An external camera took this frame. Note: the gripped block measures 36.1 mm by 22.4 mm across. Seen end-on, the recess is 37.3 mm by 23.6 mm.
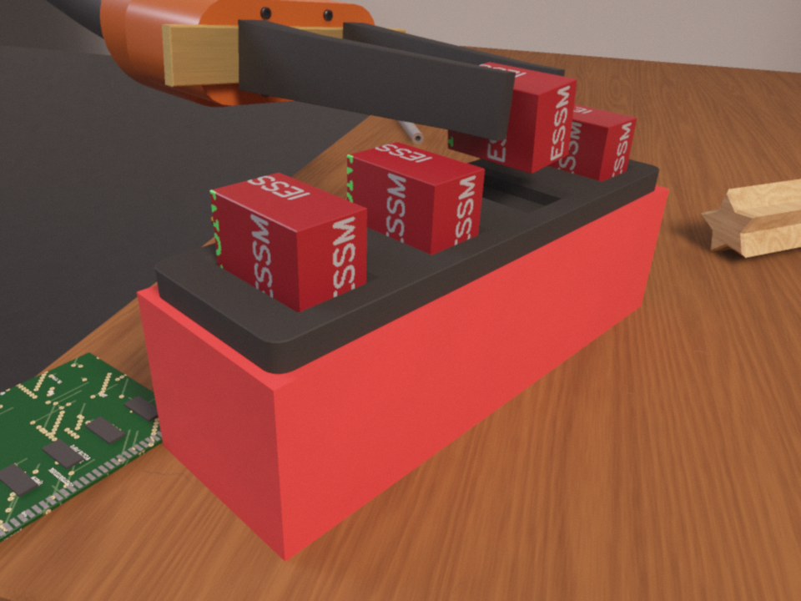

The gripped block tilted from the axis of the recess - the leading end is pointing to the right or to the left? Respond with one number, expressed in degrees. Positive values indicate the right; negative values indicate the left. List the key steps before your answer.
Leading end at [506, 152]
10 mm back along its center line: [508, 124]
If it were straight, that would be at [510, 123]
The difference has a component of 1.3 px to the left
At about 2.91 px/mm, that's 1.3 / 2.91 = 0.4 mm
Its back end leans asin(0.4 / 10) = 2° that way, so its leading end points to the right
=> 2

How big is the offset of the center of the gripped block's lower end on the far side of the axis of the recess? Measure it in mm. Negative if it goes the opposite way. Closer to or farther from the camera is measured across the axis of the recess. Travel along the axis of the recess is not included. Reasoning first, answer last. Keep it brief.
Leading end at [506, 152], recess at [502, 187]
Gap along the axis ≈ 12.7 mm
Pushed straight in, it lands at [502, 186]
Its miss has a component of 1.2 px further from the camera
Scale that way ≈ 0.92 px/mm
Offset = 1.2 / 0.92 = 1.3 mm
=> 1.3

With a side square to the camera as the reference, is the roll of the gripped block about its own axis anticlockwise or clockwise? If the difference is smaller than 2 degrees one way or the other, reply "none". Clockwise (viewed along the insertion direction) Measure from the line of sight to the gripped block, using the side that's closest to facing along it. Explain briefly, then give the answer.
Across its leading end, its midline runs from [467, 140] to [550, 164]
Square to the camera, that would run from [456, 150] to [558, 153]
So it's rolled about 35° clockwise
=> clockwise

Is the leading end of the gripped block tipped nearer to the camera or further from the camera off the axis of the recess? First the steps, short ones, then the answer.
Leading end at [506, 152]
10 mm back along its center line: [508, 124]
If it were straight, that would be at [510, 123]
The difference has a component of 0.5 px nearer to the camera
At about 0.73 px/mm, that's 0.5 / 0.73 = 0.7 mm
Its back end leans asin(0.7 / 10) = 4° that way, so its leading end points further from the camera
=> further
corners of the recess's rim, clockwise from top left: [442, 181], [482, 168], [564, 193], [526, 210]
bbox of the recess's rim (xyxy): [442, 168, 564, 210]
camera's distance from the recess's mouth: 25.2 cm
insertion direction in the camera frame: [-0.04, 0.87, 0.49]
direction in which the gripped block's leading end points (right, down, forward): [0.02, 0.84, 0.54]
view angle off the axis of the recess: 71 degrees
